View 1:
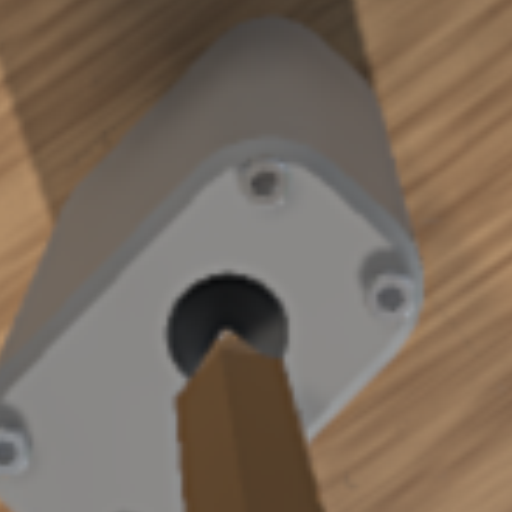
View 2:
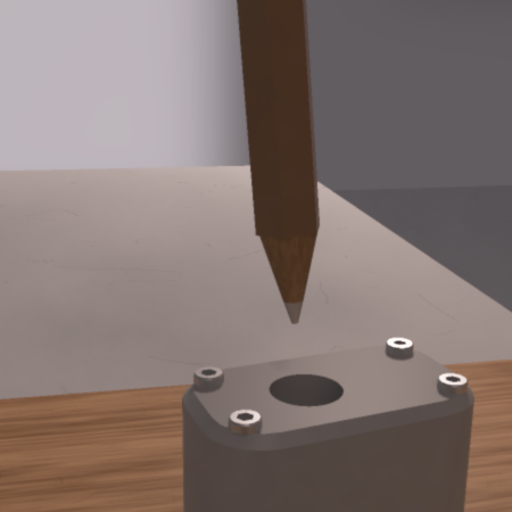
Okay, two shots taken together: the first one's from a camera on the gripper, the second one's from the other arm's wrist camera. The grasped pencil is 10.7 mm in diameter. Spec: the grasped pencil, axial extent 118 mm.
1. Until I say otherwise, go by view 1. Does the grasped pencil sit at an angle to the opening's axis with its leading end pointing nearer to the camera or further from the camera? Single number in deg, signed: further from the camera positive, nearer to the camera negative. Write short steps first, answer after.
Leading end at (226, 336)
20 mm back along its center line: (243, 436)
If it were straight, that would be at (218, 438)
The difference has a component of 3.0 px nearer to the camera
At about 12.28 px/mm, that's 3.0 / 12.28 = 0.2 mm
Its rear end leans asin(0.2 / 20) = 1° that way, so its leading end points further from the camera
Answer: +1
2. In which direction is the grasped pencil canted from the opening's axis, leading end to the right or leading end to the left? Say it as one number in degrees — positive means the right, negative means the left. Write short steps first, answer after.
Leading end at (226, 336)
20 mm back along its center line: (243, 436)
If it were straight, that would be at (218, 438)
The difference has a component of 25.0 px to the right
At about 12.79 px/mm, that's 25.0 / 12.79 = 2.0 mm
Its rear end leans asin(2.0 / 20) = 6° that way, so its leading end points to the left
Answer: -6
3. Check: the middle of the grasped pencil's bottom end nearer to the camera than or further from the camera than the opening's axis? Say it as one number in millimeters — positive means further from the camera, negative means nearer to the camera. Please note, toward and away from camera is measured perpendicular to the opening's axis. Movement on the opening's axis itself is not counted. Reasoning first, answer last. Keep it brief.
View 1: leading end at (226, 336), opening at (227, 333)
View 2: leading end at (294, 322), opening at (306, 389)
Let g be the gap along the axis, d the offset away from view 1's camera, and s the offset to the right in view 1
s ≈ -0.1 mm
In view 1 it looks 0.3 mm out along the axis: 0.38 g + 0.93 d = 0.3
In view 2 it looks 10.2 mm out along the axis: 0.9 g + 0.39 d + 0.18 s = 10.2
Solving: g = 13.6 mm, d = -5.2 mm
Answer: -5.2
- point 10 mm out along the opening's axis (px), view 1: (224, 375)
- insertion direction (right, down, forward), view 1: [-0.06, -0.09, 0.99]
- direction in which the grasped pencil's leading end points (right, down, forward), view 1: [-0.16, -0.09, 0.98]
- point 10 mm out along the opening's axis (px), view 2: (308, 333)
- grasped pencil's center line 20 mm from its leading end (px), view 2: (285, 196)
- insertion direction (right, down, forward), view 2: [-0.03, 0.96, 0.27]
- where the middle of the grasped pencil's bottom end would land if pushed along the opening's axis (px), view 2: (292, 402)
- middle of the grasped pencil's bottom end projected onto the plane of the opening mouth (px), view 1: (230, 282)
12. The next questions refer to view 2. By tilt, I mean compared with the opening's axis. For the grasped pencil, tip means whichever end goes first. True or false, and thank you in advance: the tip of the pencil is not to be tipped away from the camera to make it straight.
False
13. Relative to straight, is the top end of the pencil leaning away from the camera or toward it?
It leans 2 degrees away from the camera.
